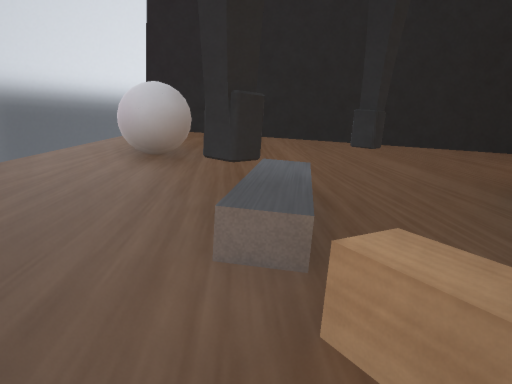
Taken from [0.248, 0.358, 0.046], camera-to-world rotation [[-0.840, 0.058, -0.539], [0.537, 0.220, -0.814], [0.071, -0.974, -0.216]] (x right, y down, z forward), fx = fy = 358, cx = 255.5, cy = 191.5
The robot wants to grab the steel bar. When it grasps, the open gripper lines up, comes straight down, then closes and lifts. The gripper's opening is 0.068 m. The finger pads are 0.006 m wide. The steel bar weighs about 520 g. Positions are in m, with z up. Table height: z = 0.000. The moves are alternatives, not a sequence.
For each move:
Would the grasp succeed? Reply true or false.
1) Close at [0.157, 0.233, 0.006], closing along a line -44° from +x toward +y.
true
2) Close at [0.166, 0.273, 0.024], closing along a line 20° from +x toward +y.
false
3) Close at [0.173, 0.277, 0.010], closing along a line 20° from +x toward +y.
false
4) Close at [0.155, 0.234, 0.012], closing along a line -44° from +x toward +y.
true
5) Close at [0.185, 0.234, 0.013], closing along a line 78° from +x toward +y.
false
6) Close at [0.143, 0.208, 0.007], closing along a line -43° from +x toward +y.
true
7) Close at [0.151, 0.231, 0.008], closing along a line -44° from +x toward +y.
true
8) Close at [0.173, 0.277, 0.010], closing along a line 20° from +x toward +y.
false
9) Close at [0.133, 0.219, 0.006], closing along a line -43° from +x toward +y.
true
